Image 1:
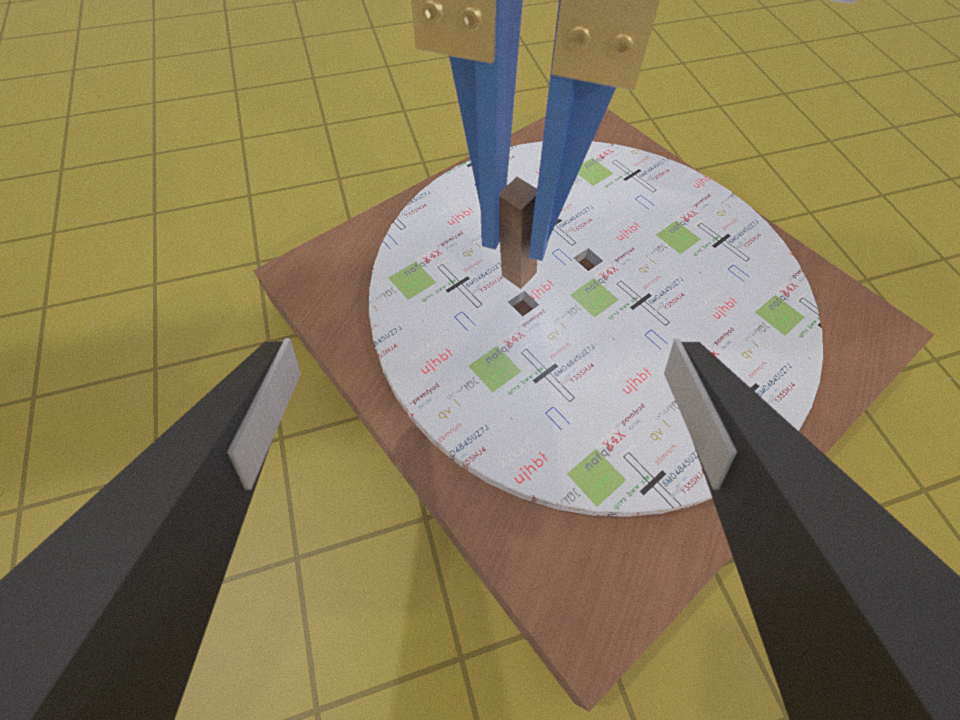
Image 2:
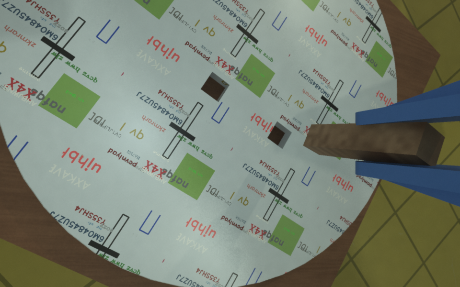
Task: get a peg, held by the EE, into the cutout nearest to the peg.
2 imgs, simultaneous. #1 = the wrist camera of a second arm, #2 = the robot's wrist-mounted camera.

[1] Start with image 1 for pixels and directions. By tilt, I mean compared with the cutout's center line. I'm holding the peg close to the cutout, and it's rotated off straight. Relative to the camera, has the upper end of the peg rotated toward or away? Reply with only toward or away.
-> toward
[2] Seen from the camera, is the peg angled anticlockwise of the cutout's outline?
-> Yes
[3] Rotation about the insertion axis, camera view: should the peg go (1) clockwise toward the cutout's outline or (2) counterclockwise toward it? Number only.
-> 1
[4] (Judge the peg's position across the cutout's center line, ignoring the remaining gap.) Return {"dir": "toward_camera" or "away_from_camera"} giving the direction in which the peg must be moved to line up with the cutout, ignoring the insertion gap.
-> {"dir": "away_from_camera"}
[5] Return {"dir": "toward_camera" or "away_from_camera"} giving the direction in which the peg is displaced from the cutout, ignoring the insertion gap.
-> {"dir": "toward_camera"}
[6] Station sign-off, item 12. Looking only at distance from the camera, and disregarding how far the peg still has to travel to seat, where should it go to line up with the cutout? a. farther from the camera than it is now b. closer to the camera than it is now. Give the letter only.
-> a
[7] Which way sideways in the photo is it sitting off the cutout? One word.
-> left
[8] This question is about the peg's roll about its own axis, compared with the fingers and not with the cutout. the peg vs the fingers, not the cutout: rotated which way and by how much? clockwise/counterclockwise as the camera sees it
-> clockwise, 24°
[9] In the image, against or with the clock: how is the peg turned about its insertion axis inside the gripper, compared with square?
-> with the clock
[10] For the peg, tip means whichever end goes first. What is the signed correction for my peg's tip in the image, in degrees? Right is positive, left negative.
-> -5°
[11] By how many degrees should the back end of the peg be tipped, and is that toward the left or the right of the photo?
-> 5°, toward the right.
